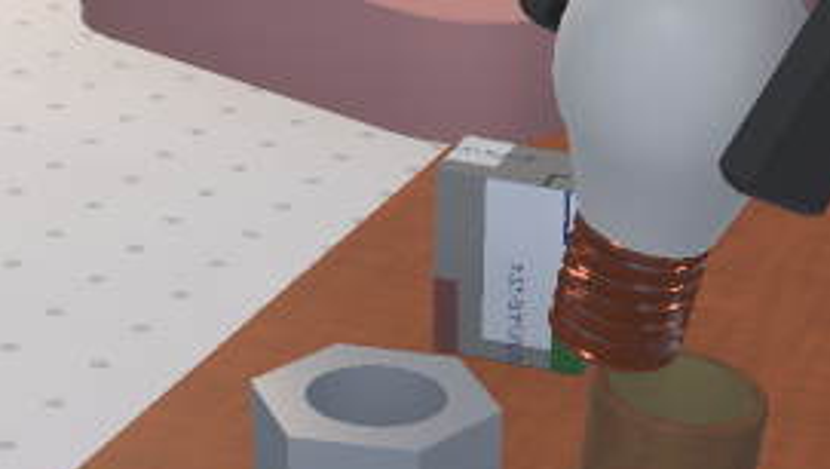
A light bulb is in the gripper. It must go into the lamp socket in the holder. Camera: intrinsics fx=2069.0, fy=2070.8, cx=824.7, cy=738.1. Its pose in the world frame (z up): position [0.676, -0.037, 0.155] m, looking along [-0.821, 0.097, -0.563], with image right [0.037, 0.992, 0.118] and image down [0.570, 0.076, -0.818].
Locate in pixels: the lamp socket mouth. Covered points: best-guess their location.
(681, 388)
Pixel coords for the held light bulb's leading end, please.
(613, 336)
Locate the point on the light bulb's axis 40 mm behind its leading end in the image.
(696, 38)
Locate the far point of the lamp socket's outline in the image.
(686, 356)
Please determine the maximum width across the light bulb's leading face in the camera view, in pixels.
125 px
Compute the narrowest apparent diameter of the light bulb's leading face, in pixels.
66 px
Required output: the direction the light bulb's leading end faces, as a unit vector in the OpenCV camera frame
[-0.30, 0.70, 0.65]
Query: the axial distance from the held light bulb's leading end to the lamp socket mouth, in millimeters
4 mm
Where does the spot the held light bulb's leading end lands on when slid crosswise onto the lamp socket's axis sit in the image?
(687, 356)
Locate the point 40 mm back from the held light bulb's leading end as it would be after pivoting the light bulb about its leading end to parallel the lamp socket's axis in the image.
(663, 14)
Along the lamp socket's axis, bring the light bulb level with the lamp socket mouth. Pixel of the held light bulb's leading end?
(608, 368)
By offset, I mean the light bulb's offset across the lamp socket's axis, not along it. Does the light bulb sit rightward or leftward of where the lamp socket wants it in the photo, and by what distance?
Leftward, 9 mm
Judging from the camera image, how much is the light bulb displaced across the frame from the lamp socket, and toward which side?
9 mm toward the left
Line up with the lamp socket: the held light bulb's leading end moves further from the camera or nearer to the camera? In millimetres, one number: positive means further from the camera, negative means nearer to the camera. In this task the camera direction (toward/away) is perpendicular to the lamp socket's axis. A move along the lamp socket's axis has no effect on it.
-2
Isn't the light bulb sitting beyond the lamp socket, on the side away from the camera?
Yes
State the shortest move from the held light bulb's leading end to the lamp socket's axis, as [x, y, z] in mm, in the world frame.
[1.9, 9.3, -0.8]
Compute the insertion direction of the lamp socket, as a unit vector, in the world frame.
[-0.03, -0.08, -1.00]
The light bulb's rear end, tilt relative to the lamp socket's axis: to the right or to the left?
right
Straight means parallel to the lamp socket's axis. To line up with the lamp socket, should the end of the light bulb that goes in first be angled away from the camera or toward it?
toward
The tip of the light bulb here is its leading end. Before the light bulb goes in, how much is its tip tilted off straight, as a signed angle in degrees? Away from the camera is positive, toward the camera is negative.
+6°
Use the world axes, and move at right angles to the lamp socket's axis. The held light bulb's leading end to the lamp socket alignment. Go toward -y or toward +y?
+y
